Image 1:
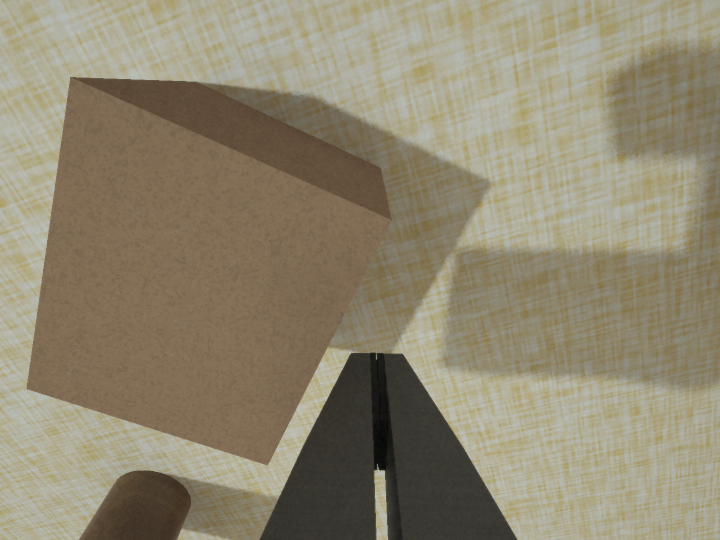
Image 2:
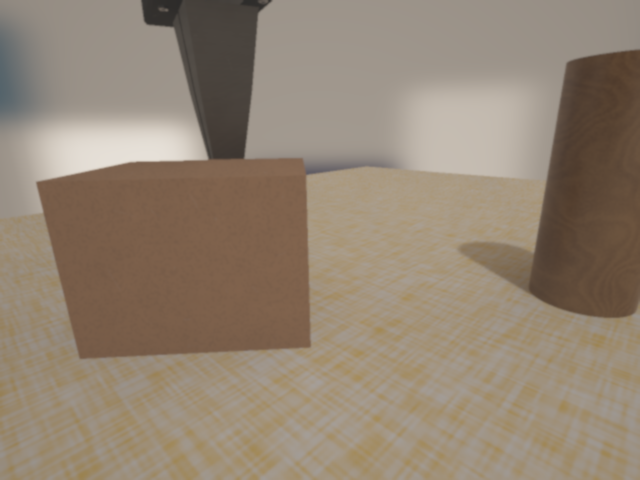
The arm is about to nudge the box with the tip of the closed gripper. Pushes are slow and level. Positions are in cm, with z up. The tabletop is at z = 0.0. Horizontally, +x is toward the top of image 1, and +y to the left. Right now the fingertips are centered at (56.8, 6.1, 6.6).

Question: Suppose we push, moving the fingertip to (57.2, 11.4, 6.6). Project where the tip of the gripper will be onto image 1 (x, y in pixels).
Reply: (201, 361)

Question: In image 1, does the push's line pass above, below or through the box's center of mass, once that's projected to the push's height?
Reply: Below it

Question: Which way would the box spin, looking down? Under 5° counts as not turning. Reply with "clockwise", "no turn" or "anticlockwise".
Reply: clockwise
